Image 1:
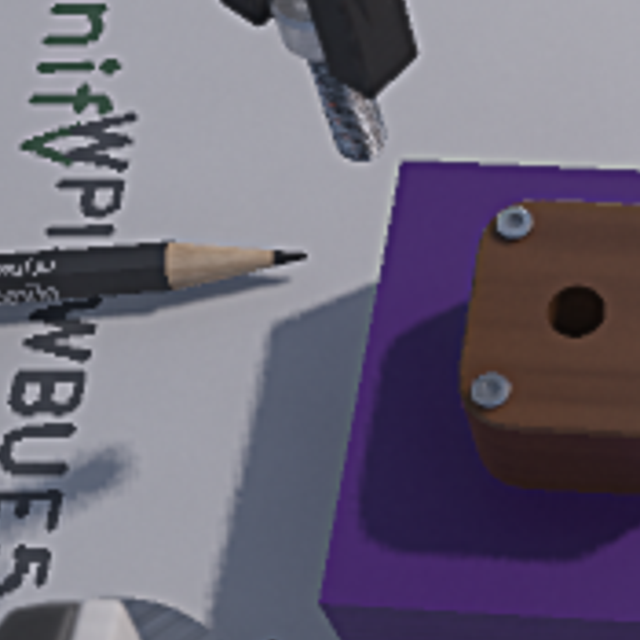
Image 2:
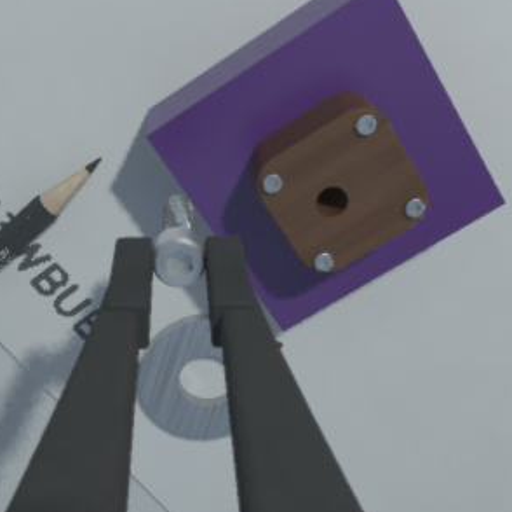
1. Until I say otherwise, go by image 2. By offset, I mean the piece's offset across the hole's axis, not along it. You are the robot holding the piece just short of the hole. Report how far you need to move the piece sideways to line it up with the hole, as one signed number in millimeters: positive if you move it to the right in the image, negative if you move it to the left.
+40.8 mm
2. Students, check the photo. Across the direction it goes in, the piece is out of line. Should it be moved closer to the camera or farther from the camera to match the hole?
Farther
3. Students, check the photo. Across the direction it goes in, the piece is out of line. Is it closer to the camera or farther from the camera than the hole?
Closer
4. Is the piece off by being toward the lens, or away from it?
Toward the lens, 12.4 mm.
